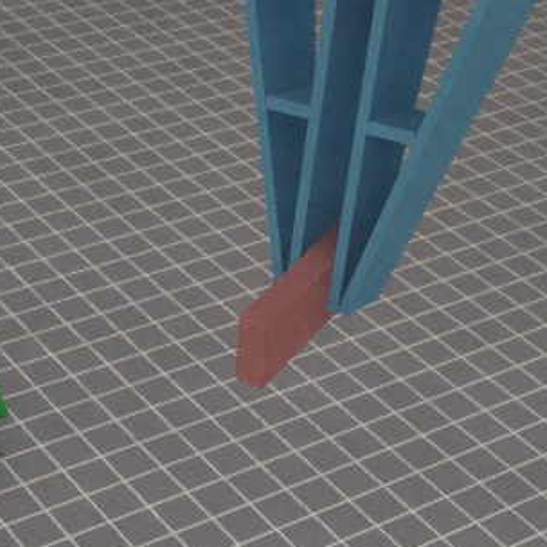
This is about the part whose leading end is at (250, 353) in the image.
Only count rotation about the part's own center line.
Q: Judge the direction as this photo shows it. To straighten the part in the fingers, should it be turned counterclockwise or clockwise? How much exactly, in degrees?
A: 3.2° counterclockwise
